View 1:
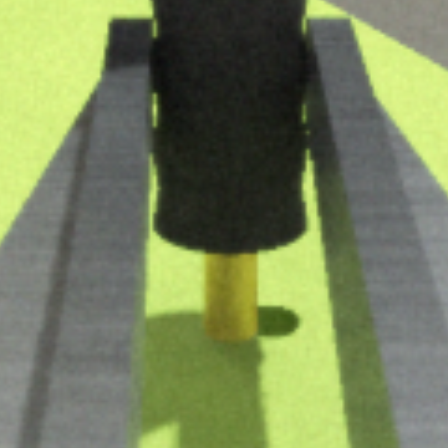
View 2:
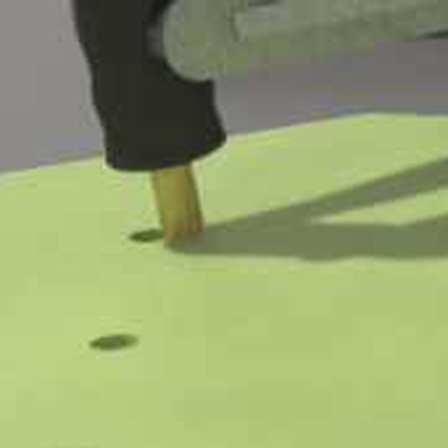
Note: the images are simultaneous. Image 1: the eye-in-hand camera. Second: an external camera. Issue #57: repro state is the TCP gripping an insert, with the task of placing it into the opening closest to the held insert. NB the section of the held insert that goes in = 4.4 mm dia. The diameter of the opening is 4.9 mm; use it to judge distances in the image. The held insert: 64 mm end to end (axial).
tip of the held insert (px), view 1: [231, 330]
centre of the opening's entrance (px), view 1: [271, 321]
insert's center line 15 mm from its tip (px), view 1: [230, 159]
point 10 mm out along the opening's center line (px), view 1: [273, 216]
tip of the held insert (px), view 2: [185, 234]
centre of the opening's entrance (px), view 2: [151, 235]
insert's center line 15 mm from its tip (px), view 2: [155, 98]
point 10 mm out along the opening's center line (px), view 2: [142, 142]
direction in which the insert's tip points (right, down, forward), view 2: [0.19, 0.88, 0.44]
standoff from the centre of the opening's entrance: 0 mm
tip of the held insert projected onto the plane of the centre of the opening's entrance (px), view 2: [185, 237]
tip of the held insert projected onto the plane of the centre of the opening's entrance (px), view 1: [231, 335]
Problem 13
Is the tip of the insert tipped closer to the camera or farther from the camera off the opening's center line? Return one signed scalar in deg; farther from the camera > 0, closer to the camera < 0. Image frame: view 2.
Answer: 4
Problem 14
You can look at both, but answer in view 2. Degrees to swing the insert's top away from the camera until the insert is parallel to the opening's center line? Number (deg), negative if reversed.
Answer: 4
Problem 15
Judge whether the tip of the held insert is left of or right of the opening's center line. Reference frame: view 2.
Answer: right
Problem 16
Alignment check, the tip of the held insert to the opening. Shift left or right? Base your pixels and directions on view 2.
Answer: left
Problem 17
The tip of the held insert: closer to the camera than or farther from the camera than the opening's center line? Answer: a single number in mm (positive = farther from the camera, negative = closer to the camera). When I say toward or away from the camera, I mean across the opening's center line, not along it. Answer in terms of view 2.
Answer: -2
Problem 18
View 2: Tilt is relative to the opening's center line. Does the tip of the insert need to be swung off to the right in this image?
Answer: No.
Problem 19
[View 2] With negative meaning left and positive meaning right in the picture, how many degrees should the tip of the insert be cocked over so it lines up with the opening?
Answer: -7°
